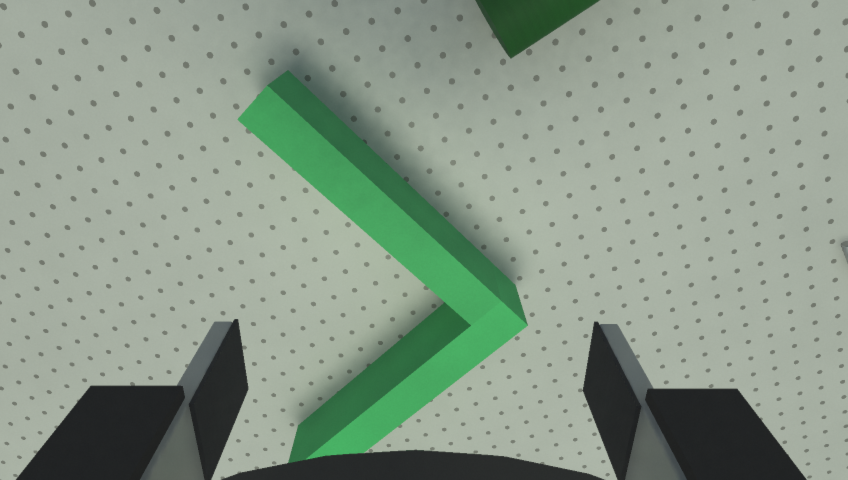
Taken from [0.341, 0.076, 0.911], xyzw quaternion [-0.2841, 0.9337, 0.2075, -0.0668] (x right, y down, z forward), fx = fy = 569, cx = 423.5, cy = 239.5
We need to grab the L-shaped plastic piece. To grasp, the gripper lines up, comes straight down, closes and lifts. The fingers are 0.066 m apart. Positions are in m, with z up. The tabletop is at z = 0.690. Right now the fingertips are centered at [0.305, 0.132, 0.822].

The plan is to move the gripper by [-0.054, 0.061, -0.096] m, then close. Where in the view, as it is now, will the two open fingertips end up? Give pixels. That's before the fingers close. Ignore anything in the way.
[365, 373] and [528, 374]

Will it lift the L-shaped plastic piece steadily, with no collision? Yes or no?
No

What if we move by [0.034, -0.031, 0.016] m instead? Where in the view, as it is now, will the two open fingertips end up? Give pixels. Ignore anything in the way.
[79, 153] and [579, 158]

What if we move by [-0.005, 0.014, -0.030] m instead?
[273, 328] and [536, 330]

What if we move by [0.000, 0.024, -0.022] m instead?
[224, 367] and [498, 368]

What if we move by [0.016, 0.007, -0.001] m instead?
[152, 335] and [498, 337]

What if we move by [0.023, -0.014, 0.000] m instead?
[159, 236] and [541, 239]

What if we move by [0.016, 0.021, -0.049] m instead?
[205, 273] and [445, 274]

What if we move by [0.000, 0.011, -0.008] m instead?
[231, 366] and [545, 368]
